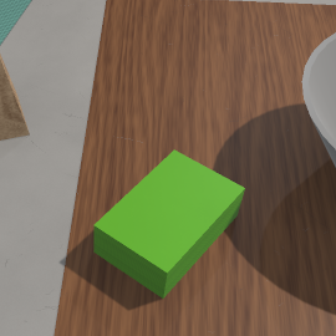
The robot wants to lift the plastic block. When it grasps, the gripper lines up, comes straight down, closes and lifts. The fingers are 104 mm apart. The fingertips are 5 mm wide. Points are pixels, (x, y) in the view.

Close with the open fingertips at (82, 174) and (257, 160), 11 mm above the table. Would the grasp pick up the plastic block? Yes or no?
No
